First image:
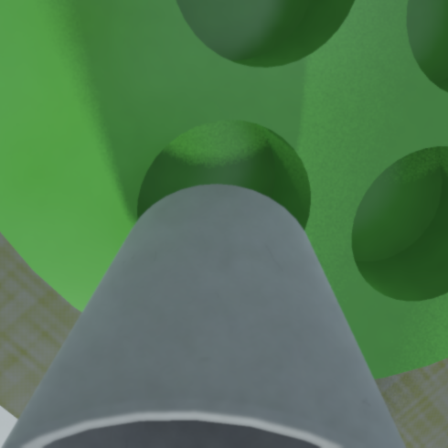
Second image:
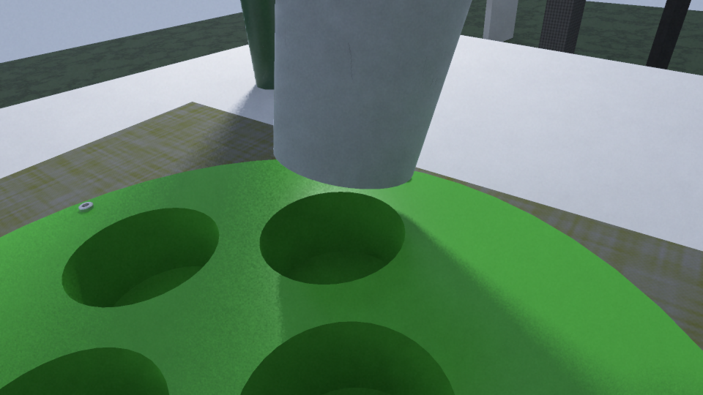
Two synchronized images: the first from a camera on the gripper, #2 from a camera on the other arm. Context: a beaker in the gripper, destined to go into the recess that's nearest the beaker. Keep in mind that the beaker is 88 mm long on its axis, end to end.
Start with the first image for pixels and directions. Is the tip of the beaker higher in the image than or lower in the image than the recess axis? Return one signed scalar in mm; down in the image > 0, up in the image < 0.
+10

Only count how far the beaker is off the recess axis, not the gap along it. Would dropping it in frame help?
No

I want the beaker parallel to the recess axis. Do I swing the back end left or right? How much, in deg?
Right, 15°

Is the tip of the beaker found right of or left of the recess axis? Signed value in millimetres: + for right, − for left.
-9

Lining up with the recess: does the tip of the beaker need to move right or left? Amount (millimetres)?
Right, 9 mm

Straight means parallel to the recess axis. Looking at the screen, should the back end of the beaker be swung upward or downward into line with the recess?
upward

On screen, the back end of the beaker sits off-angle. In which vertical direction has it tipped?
Down
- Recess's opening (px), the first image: [226, 208]
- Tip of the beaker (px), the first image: [217, 274]
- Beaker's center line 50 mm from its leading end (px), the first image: [210, 406]
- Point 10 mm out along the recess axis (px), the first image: [234, 219]
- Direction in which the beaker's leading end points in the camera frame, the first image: [0.09, -0.37, 0.92]
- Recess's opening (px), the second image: [332, 231]
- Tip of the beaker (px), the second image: [344, 158]
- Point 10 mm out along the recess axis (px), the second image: [329, 211]
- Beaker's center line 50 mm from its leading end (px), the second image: [368, 18]
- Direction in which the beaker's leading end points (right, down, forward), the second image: [-0.17, 0.89, 0.43]
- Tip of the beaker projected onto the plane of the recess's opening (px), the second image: [348, 213]
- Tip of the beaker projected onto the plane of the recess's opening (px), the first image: [198, 239]

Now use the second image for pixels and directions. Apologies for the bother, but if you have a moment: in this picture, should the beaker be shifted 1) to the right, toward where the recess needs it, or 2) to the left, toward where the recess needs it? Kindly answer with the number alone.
2

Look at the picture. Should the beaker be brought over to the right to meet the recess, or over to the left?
left
